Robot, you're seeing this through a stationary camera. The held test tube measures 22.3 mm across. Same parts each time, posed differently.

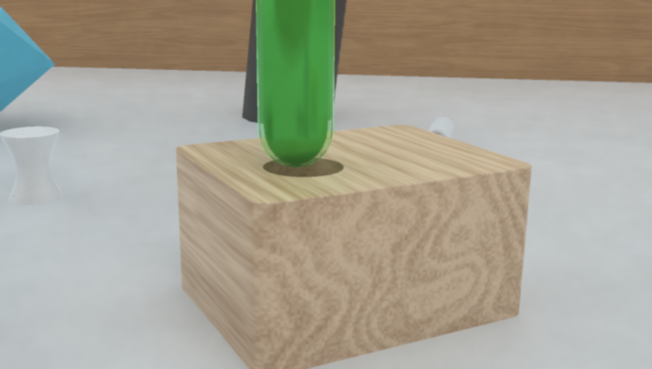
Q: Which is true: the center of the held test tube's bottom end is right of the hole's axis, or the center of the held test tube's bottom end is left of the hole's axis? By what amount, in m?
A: Left, 0.0022 m
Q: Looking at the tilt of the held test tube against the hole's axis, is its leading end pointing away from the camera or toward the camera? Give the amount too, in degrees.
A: 0 deg
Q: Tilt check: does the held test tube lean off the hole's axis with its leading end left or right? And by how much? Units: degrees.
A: 0 deg
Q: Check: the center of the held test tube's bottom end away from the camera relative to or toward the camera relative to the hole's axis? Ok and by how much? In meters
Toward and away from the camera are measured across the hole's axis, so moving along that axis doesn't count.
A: Away, 0.0004 m
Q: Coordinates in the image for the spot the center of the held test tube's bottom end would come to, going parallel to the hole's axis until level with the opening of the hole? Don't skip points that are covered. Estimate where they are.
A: (296, 166)

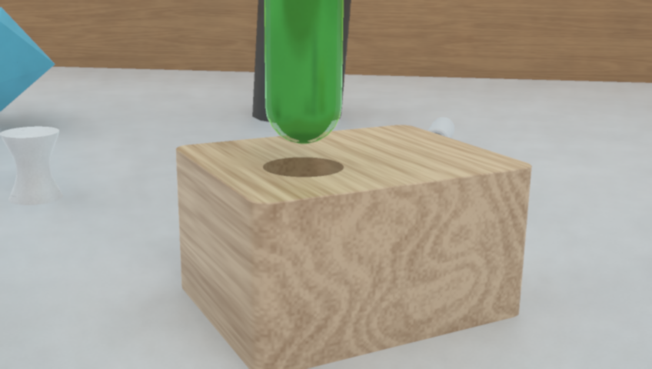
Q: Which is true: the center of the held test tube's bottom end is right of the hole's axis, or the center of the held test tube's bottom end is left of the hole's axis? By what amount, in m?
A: 0.0000 m
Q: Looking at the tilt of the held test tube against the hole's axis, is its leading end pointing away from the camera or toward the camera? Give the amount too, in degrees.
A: 0 deg
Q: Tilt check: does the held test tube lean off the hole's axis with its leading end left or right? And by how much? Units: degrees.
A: 0 deg
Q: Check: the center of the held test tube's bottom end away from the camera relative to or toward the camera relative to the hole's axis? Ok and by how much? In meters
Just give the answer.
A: 0.0000 m
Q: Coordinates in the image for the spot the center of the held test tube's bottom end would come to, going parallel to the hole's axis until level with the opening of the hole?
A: (303, 166)

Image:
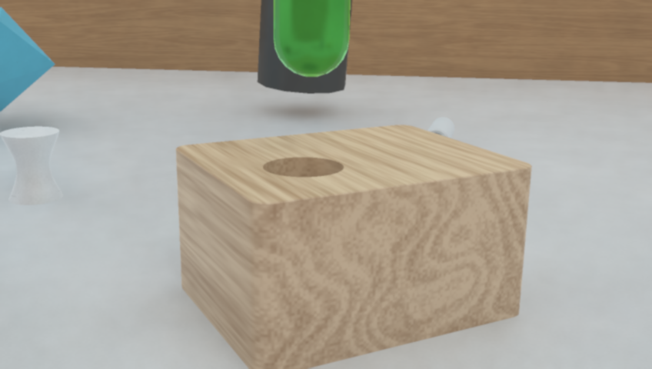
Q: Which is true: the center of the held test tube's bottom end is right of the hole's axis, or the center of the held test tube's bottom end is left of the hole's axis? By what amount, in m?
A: Right, 0.0021 m
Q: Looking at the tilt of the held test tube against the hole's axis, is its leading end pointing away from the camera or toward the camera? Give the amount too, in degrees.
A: Toward, 2 deg
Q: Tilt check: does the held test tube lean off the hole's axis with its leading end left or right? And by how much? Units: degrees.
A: 0 deg
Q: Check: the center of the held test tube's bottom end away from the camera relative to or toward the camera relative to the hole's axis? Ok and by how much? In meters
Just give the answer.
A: Away, 0.0062 m
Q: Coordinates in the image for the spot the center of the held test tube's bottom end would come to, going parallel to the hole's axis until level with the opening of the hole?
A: (310, 161)

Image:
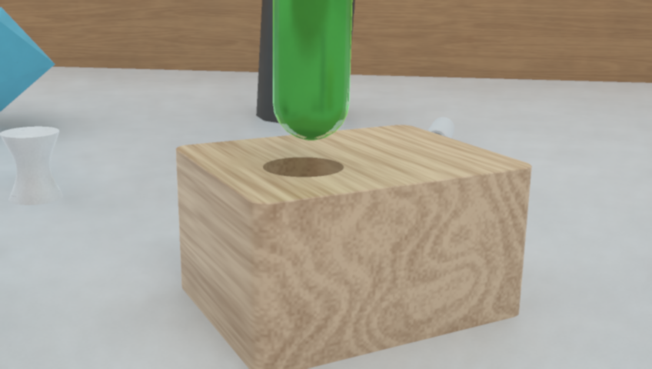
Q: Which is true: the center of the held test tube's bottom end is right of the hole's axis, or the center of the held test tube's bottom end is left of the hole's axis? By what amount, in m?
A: Right, 0.0022 m
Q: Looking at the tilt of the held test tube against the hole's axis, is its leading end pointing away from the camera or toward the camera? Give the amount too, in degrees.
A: 0 deg
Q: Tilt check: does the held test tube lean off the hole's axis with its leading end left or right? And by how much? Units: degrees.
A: 0 deg
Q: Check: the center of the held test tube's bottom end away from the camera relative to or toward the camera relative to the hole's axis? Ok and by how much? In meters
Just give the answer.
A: Toward, 0.0014 m
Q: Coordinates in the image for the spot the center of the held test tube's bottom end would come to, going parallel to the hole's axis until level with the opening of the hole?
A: (310, 167)

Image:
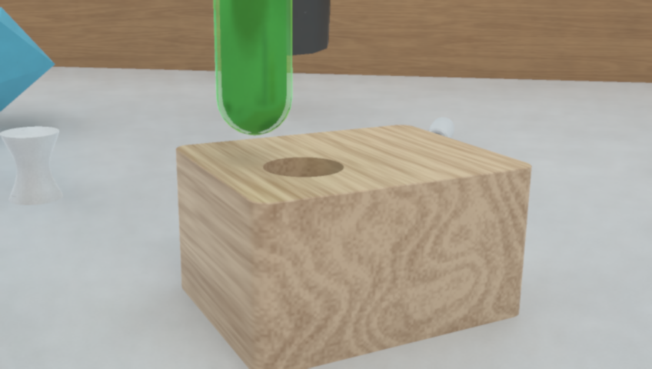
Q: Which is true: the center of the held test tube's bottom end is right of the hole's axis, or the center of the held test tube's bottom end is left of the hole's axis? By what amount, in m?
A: Left, 0.0144 m
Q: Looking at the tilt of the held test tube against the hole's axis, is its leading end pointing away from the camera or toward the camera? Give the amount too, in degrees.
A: 0 deg
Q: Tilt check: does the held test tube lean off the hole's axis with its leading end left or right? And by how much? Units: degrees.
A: 0 deg
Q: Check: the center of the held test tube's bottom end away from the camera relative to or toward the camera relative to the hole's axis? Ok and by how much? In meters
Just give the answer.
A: Away, 0.0016 m
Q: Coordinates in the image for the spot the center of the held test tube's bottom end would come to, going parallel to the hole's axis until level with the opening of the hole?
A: (255, 165)

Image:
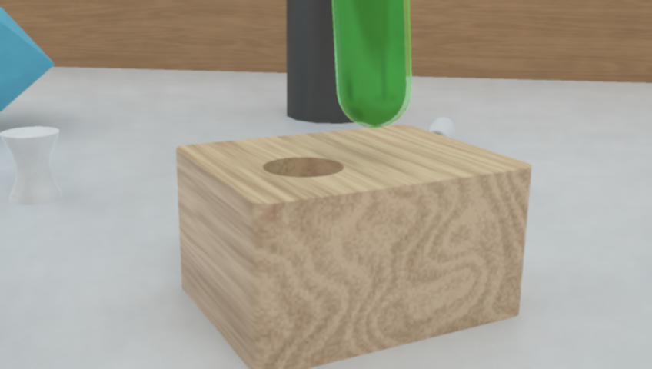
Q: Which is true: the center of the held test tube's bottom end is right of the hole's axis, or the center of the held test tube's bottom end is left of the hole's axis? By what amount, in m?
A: Right, 0.0216 m
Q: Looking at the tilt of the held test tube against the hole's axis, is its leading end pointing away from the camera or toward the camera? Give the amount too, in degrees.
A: Toward, 1 deg
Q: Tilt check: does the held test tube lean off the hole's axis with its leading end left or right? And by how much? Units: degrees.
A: Right, 4 deg
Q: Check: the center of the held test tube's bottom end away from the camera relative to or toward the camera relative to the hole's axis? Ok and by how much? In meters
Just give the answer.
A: Away, 0.0048 m
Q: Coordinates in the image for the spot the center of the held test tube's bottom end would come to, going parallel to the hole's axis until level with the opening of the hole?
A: (374, 163)

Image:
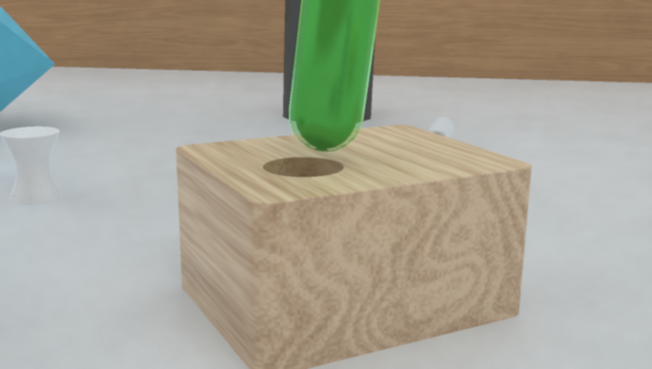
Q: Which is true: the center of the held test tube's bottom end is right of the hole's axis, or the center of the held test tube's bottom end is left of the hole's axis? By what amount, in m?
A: Right, 0.0054 m
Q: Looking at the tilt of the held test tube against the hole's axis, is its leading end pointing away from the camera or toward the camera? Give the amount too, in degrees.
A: Away, 1 deg
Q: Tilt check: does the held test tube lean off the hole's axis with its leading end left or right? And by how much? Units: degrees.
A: Left, 7 deg
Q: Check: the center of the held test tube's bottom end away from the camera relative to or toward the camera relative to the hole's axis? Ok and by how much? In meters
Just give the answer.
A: Away, 0.0033 m
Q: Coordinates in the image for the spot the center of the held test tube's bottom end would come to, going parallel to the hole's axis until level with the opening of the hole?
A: (321, 164)

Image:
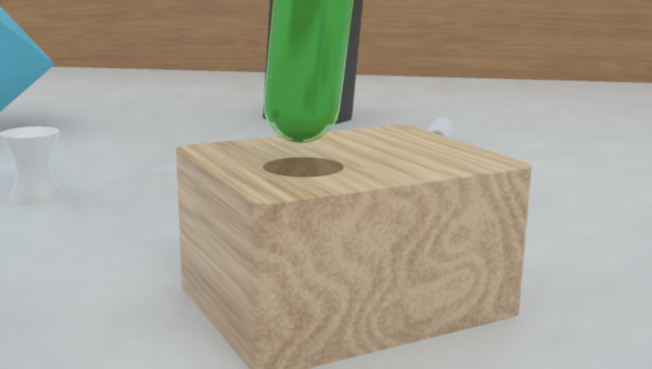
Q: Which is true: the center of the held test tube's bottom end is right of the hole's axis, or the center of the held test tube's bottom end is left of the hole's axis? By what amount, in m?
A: Left, 0.0018 m
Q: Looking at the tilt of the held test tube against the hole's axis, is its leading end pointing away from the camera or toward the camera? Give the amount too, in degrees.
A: Away, 1 deg
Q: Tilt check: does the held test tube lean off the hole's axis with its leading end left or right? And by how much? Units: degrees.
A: Left, 6 deg
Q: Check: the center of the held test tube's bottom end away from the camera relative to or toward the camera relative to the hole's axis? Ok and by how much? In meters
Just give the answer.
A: Away, 0.0006 m
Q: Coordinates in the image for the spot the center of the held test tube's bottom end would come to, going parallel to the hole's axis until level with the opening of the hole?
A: (297, 166)
